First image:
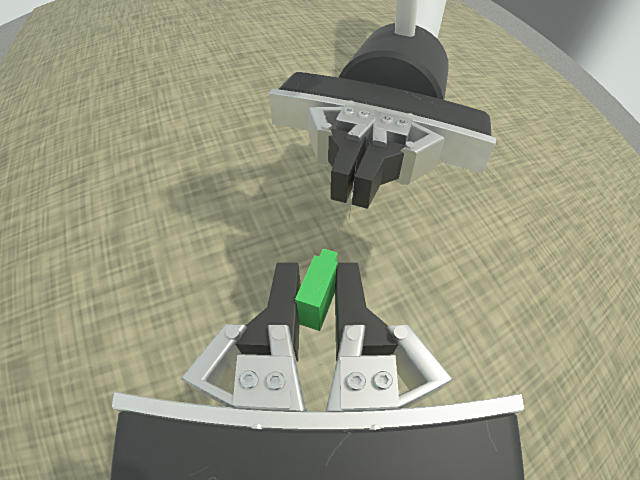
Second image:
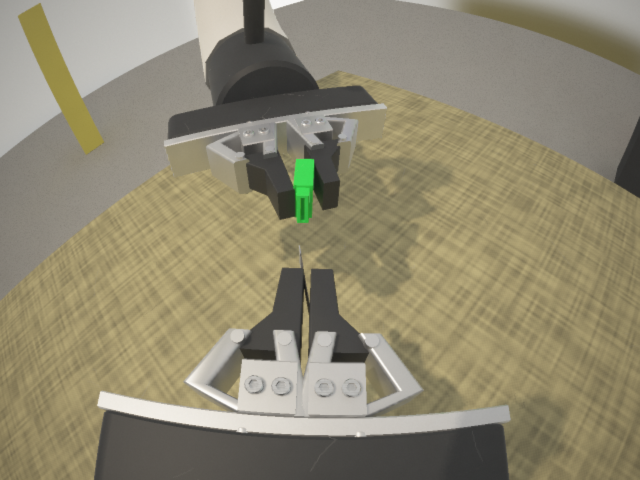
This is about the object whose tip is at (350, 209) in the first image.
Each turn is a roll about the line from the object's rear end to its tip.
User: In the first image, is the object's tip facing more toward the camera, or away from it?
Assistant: Toward

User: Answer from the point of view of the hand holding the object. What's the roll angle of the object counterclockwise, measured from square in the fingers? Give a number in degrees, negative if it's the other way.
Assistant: 1.3

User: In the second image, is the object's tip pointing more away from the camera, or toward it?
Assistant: Away
